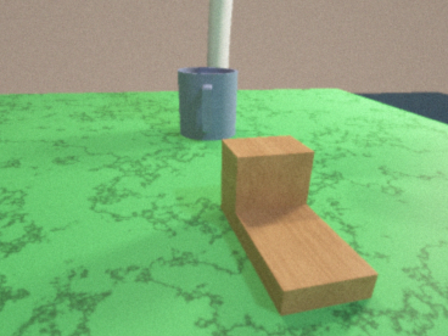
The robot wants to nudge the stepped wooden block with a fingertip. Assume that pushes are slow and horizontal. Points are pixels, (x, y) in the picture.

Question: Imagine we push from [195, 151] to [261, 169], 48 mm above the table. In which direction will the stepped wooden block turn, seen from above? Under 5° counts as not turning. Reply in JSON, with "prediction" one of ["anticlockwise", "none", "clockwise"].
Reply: {"prediction": "clockwise"}
